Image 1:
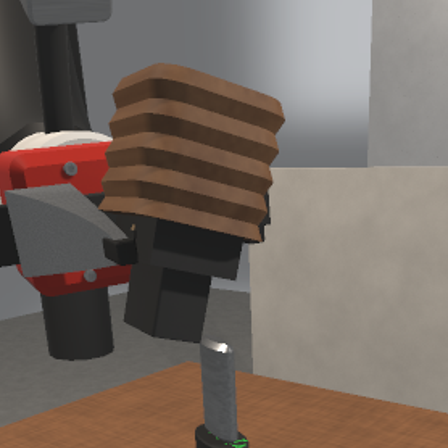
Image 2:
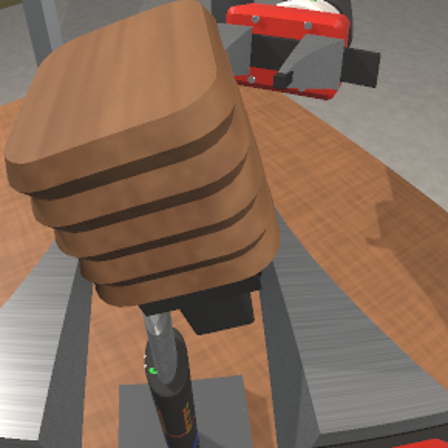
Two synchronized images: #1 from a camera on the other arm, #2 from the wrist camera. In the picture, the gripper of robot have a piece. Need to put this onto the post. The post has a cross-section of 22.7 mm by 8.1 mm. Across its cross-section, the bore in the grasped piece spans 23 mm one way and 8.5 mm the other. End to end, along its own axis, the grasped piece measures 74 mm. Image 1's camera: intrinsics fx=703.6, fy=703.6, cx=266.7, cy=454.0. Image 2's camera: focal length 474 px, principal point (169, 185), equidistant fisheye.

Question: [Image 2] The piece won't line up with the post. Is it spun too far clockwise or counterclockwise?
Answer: It's spun 2° too far clockwise.

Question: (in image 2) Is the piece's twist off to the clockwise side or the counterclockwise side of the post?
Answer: clockwise

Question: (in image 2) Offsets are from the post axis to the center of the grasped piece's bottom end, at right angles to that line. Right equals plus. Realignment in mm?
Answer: -19.8 mm

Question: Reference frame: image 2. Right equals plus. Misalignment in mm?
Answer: 19.8 mm

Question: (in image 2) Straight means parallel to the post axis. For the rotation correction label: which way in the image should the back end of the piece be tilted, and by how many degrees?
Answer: Right, 15°

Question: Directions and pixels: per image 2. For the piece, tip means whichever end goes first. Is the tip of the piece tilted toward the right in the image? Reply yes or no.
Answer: yes
